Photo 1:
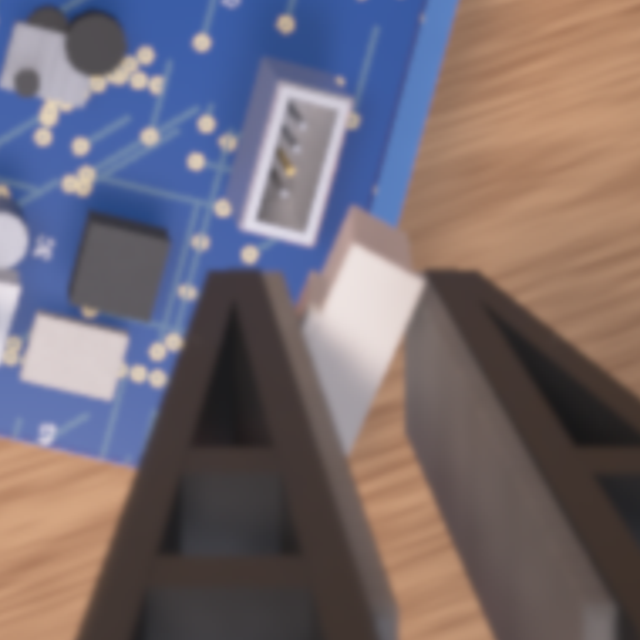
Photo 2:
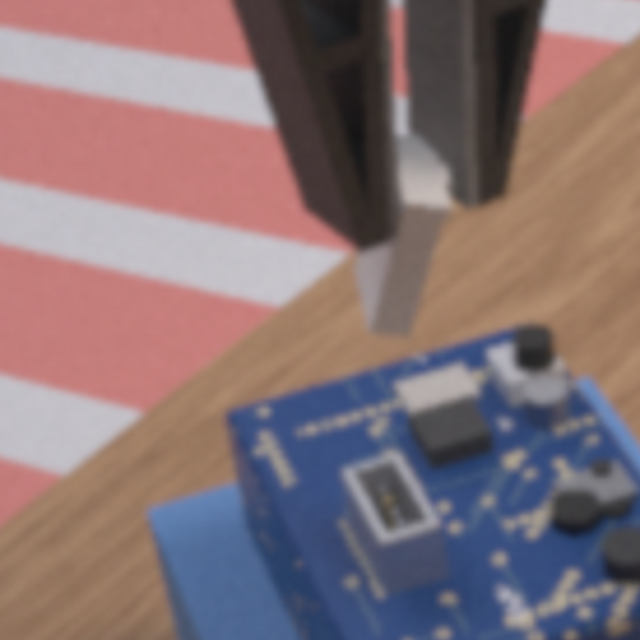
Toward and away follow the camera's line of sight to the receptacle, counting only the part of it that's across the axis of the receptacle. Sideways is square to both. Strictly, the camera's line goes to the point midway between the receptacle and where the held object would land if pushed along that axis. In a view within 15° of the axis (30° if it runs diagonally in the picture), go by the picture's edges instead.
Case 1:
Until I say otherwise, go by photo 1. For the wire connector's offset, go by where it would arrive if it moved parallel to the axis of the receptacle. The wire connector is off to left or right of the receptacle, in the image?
Left
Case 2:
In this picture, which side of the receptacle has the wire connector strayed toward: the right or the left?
It has strayed toward the left.
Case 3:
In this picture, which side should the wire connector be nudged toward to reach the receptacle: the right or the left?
It should be nudged toward the right.
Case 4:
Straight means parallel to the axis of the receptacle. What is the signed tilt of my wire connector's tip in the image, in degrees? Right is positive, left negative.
7°
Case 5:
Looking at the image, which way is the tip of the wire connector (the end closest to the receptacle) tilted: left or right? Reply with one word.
right
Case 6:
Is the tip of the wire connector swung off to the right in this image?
Yes.
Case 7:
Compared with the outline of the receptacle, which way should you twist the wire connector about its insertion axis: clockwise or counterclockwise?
Twist it counterclockwise.
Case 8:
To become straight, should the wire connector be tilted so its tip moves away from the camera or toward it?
It should be tilted so its tip moves toward the camera.
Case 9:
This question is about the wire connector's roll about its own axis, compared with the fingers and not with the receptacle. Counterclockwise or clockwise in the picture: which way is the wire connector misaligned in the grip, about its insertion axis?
clockwise
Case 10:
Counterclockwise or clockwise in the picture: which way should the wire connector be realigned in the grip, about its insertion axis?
counterclockwise
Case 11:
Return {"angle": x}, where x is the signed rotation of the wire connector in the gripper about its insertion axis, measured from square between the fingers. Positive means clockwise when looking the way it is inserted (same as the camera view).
{"angle": 26}
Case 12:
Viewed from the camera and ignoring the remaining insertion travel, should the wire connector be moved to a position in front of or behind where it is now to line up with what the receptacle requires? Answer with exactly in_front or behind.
behind
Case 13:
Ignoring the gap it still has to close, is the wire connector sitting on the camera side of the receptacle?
Yes
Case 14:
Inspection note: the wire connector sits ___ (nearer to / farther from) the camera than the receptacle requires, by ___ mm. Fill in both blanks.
Nearer to, 1.6 mm
